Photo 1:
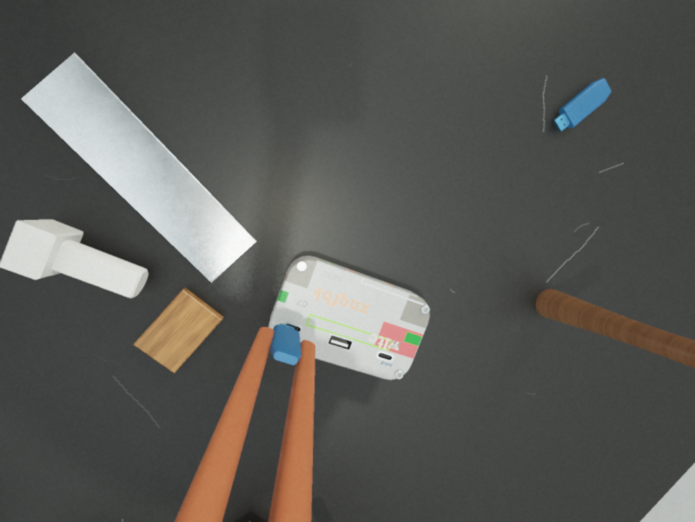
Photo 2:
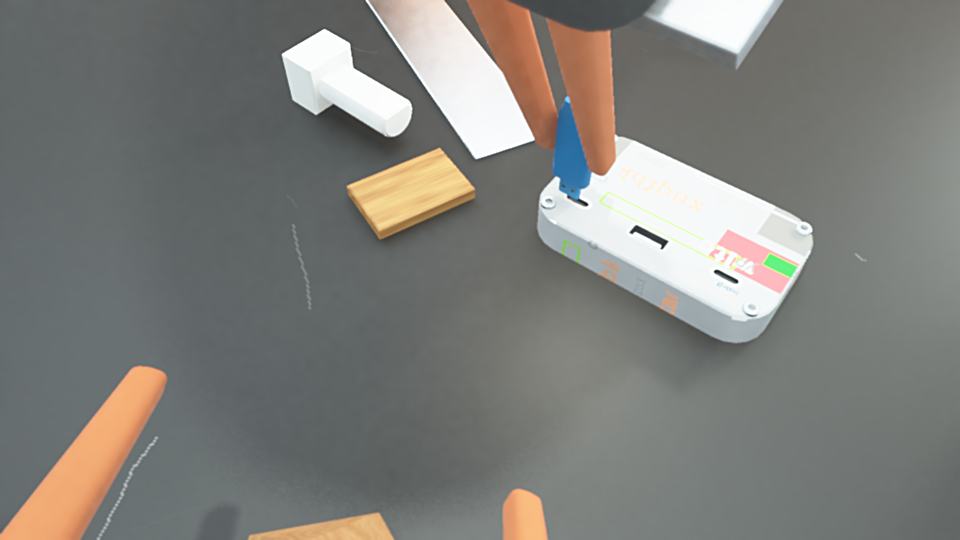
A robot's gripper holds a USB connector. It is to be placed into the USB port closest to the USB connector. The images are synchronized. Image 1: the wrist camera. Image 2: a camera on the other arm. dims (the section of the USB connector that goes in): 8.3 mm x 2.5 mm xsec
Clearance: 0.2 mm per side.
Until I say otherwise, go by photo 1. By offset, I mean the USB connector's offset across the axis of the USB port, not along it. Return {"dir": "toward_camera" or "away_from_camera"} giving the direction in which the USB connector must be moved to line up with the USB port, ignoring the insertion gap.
{"dir": "away_from_camera"}

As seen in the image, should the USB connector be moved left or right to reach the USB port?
Right

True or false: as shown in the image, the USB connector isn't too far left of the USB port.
False

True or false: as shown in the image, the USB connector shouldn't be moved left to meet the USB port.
True
